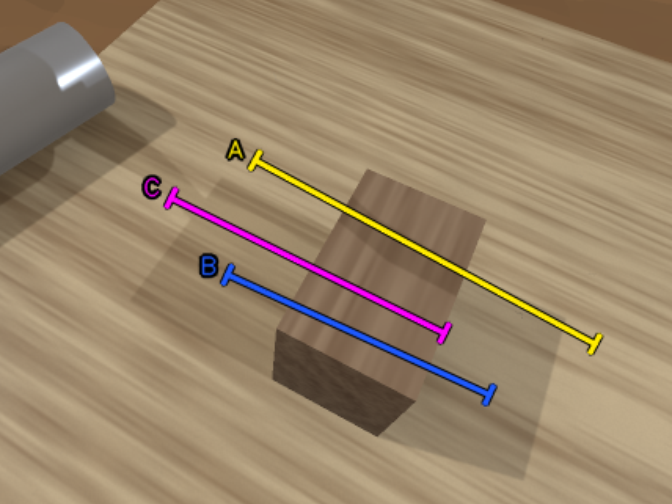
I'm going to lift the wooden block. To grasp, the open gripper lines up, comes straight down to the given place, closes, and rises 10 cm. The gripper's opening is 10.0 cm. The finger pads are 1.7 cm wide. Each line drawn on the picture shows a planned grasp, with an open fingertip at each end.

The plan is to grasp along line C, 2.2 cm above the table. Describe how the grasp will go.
It's held firmly, and lifts cleanly.
